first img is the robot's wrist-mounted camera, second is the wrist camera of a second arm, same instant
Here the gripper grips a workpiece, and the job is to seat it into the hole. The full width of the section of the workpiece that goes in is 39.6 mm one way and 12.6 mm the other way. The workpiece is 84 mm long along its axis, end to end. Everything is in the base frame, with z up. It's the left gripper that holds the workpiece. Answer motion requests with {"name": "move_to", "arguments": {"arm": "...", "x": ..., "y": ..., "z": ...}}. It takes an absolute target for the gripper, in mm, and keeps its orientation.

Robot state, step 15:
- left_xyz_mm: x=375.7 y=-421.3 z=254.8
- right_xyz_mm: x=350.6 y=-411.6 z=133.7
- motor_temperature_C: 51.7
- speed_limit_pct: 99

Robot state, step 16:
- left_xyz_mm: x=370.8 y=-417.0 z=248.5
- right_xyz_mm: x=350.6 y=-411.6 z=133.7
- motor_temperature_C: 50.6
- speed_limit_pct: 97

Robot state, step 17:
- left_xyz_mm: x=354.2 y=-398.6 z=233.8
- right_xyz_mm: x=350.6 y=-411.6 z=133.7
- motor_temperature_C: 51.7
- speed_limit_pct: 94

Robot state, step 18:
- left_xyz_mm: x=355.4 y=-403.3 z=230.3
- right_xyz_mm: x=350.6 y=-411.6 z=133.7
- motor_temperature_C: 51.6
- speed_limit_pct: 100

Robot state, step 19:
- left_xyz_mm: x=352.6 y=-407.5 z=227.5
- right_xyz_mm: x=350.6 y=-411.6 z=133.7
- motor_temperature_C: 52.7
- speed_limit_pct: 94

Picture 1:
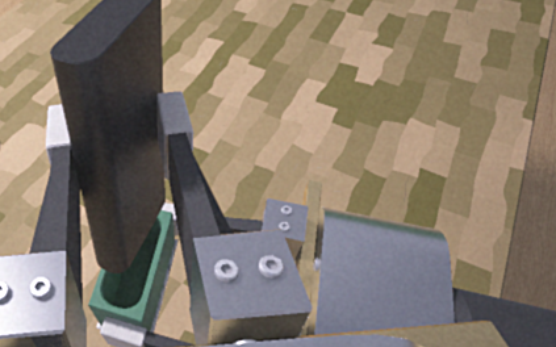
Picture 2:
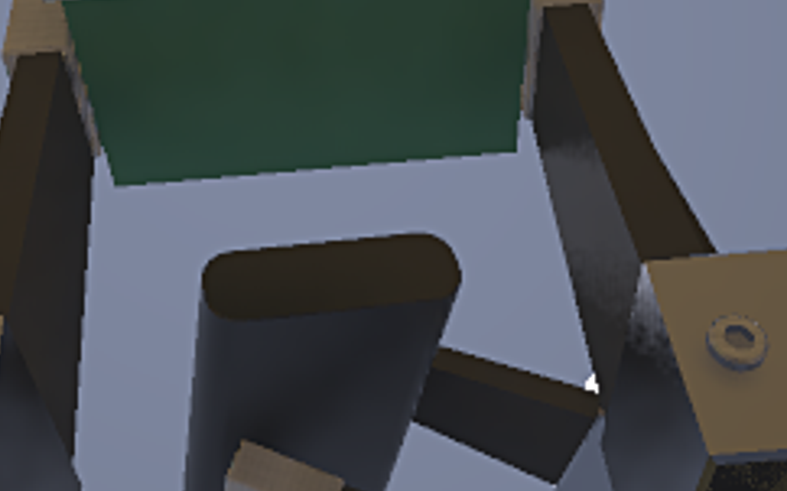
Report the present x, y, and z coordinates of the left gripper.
x=352.6 y=-407.5 z=227.5

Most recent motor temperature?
52.7 C

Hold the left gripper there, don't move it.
{"name": "move_to", "arguments": {"arm": "left", "x": 352.6, "y": -407.5, "z": 227.5}}
